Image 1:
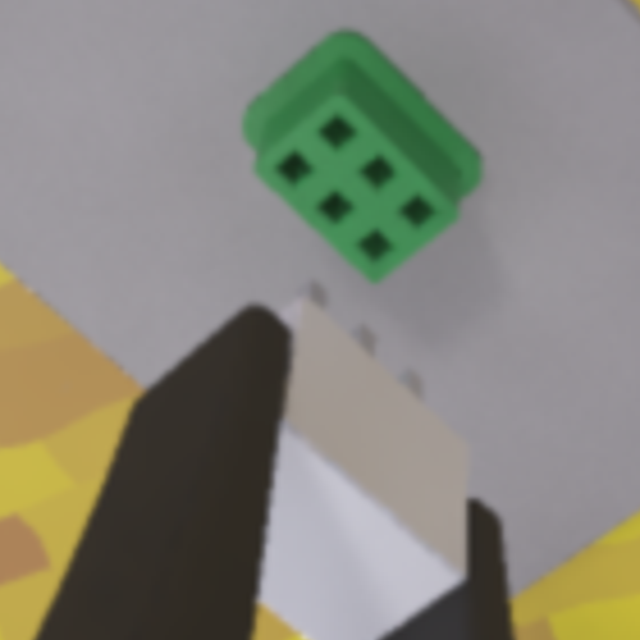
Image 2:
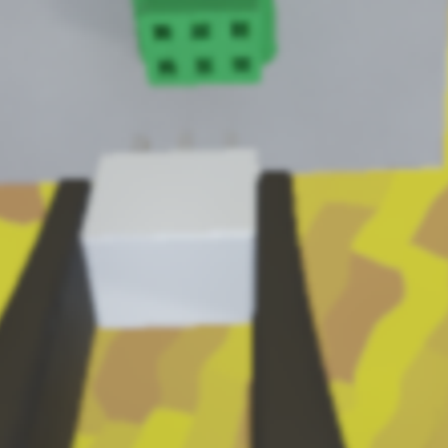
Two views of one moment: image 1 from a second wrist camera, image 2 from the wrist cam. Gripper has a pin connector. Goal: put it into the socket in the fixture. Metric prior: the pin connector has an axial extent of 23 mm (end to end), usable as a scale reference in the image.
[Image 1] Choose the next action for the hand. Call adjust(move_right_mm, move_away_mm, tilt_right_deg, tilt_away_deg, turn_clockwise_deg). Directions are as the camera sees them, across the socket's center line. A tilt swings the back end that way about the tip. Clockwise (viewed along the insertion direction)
adjust(-0.1, 0.0, 0, 0, 0)
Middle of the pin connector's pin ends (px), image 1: (336, 355)
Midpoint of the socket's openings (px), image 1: (356, 191)
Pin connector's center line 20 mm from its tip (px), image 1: (316, 521)
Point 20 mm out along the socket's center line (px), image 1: (341, 307)
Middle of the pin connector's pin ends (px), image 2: (188, 157)
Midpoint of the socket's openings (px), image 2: (202, 50)
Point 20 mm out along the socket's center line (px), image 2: (193, 126)
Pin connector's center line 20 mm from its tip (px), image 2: (176, 263)
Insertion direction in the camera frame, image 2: [-0.04, -0.59, 0.80]
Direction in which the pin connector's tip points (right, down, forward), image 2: [-0.04, -0.59, 0.80]
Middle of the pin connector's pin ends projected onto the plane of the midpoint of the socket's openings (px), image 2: (201, 50)
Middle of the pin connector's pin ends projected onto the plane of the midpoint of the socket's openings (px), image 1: (357, 191)
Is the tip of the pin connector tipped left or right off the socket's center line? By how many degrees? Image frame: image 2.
0 degrees
